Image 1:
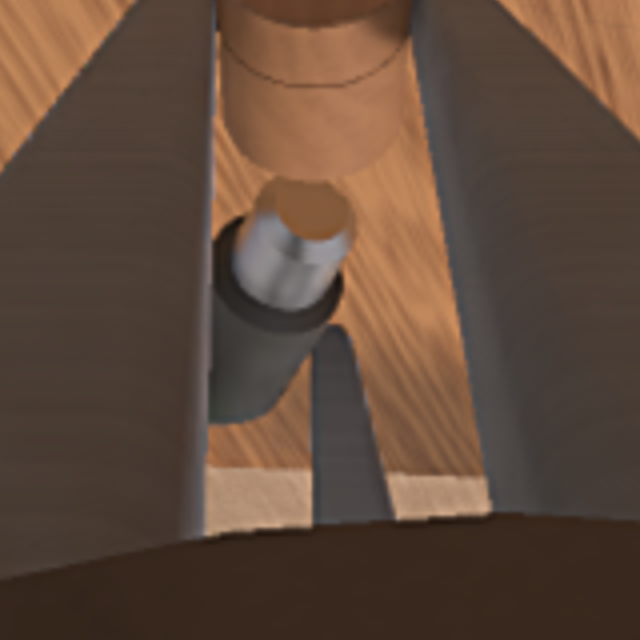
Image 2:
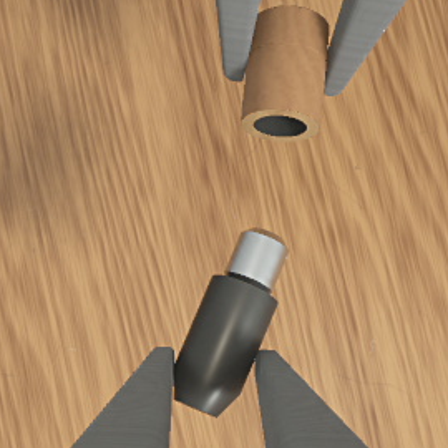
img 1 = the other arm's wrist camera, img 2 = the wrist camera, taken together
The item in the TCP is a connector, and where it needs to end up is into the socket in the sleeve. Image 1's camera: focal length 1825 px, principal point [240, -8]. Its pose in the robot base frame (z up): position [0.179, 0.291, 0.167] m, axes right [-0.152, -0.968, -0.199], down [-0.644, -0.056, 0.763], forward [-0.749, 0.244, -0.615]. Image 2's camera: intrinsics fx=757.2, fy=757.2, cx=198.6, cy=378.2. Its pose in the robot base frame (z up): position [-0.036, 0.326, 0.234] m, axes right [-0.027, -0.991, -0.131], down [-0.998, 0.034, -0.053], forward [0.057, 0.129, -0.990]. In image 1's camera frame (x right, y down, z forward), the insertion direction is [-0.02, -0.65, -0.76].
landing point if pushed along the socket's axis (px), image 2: [277, 133]
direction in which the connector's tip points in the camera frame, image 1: [0.27, -0.62, -0.74]
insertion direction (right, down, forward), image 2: [0.10, -0.99, 0.06]
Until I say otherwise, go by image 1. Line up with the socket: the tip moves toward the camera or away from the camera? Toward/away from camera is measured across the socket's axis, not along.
toward
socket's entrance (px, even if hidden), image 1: [312, 106]
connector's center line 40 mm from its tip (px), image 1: [219, 373]
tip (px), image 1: [311, 208]
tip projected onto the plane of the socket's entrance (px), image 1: [313, 73]
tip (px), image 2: [267, 236]
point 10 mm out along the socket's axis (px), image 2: [275, 168]
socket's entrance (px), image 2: [280, 126]
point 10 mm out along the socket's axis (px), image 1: [311, 162]
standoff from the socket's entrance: 2.5 cm
